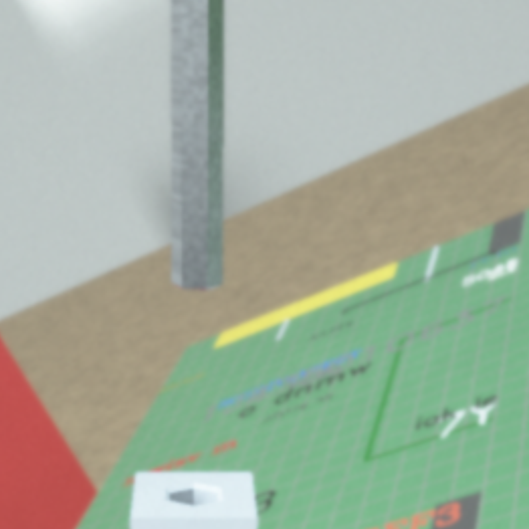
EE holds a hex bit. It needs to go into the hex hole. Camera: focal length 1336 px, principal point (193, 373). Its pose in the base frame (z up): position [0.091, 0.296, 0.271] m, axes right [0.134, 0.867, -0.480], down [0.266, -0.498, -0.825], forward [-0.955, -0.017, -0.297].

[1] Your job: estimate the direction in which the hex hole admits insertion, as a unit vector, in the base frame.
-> [0.00, -0.48, -0.87]
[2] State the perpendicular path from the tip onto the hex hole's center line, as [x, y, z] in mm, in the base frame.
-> [6.0, -1.0, 0.5]
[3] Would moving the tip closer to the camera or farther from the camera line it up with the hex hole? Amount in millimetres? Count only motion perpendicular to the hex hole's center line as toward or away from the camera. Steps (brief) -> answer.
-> Tip at (197, 286), hex hole at (193, 494)
Gap along the axis ≈ 18.0 mm
Pushed straight in, it lands at (197, 471)
Its miss has a component of 22.8 px farther from the camera
Scale that way ≈ 3.72 px/mm
Offset = 22.8 / 3.72 = 6.1 mm
Final answer: 6.1 mm closer
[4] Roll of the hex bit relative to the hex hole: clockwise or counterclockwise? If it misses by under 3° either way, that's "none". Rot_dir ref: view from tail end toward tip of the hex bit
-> Counterclockwise
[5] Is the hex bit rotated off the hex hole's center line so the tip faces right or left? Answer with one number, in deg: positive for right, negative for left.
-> 0
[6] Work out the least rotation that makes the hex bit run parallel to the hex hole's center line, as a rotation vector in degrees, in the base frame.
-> [0, 0, 0]
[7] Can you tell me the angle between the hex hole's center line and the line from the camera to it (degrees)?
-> 69
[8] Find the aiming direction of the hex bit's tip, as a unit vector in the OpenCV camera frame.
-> [0.00, 0.96, 0.27]
